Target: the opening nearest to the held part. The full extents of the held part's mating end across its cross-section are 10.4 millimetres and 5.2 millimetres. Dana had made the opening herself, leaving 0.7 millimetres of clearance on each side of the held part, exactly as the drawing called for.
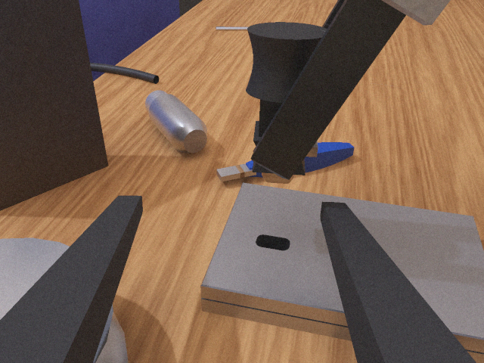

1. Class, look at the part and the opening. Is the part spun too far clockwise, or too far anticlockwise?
anticlockwise

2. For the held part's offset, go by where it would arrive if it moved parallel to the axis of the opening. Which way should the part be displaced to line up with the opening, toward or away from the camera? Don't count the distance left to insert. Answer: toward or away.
toward

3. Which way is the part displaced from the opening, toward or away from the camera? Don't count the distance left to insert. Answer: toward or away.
away

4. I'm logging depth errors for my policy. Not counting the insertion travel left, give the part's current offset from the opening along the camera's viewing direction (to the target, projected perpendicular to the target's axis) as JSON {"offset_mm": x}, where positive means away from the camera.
{"offset_mm": 2}

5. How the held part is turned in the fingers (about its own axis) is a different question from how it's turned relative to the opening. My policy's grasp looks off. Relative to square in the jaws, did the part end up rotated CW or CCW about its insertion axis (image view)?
CCW
